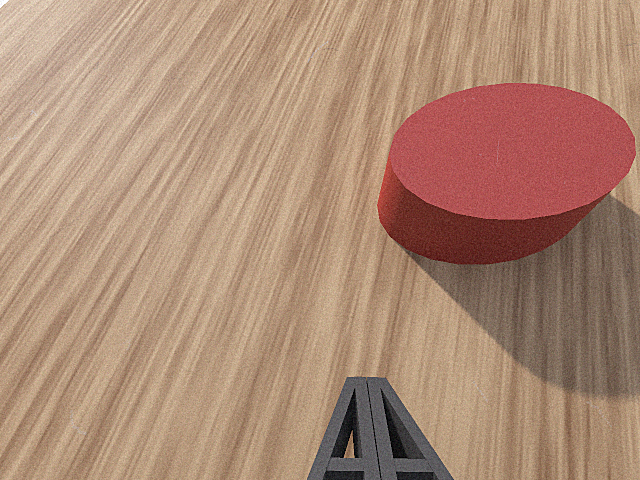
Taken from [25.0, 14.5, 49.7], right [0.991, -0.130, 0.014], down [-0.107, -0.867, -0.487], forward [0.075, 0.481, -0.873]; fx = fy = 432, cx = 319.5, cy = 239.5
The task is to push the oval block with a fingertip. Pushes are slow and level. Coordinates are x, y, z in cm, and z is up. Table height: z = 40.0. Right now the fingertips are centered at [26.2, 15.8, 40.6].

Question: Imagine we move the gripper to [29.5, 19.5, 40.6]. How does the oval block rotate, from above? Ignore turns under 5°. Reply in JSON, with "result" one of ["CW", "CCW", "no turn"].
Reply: {"result": "no turn"}

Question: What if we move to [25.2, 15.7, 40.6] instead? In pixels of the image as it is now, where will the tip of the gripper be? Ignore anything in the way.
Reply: [315, 408]

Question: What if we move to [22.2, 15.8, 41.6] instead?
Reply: [145, 419]

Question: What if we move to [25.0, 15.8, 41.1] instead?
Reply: [307, 402]
